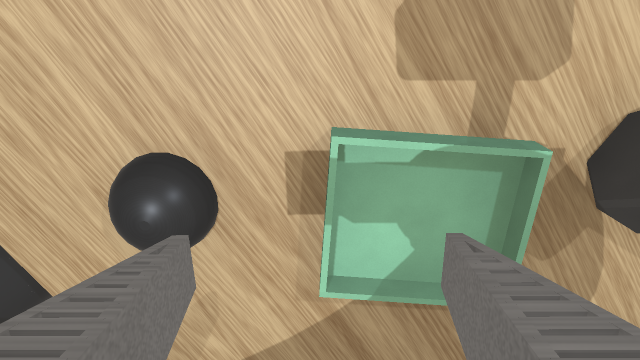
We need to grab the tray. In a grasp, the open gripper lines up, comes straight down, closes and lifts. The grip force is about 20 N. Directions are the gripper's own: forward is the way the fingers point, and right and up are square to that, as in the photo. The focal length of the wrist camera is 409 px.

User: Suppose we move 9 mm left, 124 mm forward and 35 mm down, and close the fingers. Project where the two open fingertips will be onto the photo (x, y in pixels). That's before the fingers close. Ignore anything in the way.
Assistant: [249, 200] and [369, 199]

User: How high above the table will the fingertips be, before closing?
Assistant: 11 mm

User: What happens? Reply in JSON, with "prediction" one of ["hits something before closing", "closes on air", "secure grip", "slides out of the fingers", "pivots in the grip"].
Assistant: {"prediction": "secure grip"}

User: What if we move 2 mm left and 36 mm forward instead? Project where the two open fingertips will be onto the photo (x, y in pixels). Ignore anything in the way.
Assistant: [217, 209] and [412, 207]

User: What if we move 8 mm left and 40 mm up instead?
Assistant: [141, 125] and [426, 121]

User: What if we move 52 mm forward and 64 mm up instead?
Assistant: [215, 25] and [420, 20]

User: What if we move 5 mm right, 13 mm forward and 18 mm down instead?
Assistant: [227, 285] and [444, 284]

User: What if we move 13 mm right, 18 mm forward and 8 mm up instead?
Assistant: [245, 210] and [470, 208]

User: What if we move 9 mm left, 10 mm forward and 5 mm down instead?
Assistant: [175, 257] and [402, 256]

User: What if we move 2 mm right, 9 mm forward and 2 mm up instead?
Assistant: [208, 240] and [444, 239]
